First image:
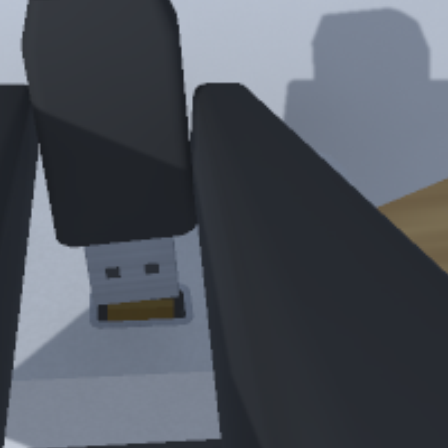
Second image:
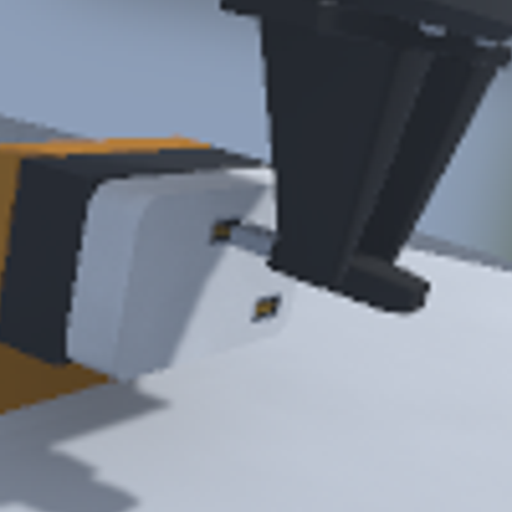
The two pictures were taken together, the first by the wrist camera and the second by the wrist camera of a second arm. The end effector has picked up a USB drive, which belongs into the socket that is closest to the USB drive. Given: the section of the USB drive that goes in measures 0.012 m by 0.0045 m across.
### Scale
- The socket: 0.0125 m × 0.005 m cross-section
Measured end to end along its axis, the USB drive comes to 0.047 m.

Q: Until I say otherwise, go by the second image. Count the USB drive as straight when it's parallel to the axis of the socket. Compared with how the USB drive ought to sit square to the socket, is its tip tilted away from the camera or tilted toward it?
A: Toward it
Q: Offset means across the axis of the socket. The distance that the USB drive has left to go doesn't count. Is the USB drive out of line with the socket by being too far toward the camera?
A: No
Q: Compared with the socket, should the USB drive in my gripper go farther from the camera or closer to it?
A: It should go closer to the camera.
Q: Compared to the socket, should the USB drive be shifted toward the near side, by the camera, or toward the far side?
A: Toward the near side, 0.6 mm.
